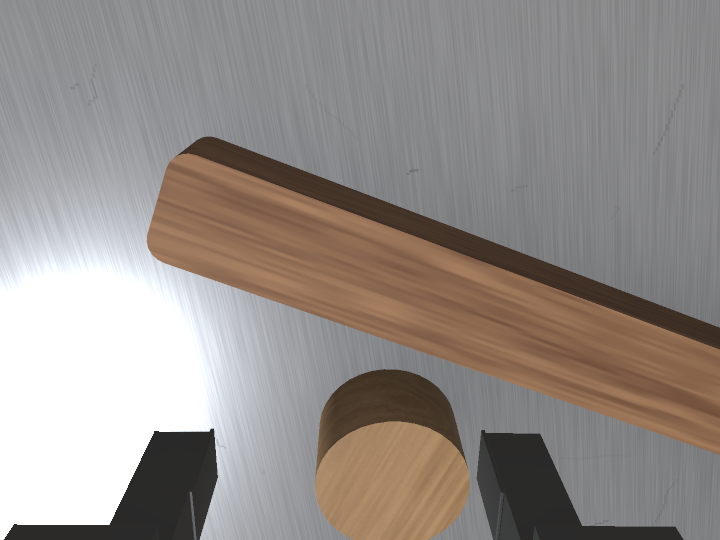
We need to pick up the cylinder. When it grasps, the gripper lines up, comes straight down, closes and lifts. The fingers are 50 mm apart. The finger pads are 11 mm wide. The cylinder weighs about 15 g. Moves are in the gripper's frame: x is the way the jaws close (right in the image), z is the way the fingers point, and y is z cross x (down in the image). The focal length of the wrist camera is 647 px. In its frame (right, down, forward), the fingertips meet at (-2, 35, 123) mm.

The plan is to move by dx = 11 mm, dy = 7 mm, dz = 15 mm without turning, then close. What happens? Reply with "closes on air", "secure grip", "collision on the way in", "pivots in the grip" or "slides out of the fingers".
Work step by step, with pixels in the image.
Open fingertips: (281, 438) and (512, 439)
Their height above the table: 31 mm
Way in: clear.
Between the pads: nothing. They close 8 mm short of it.
Answer: closes on air

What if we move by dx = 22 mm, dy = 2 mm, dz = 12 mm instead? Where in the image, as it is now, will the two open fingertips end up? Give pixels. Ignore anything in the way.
(333, 426) and (570, 428)

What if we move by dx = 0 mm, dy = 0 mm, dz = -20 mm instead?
(191, 532) and (501, 533)

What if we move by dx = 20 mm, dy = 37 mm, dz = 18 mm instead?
(327, 534) and (538, 535)

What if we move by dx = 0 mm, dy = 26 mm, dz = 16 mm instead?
(237, 505) and (457, 506)
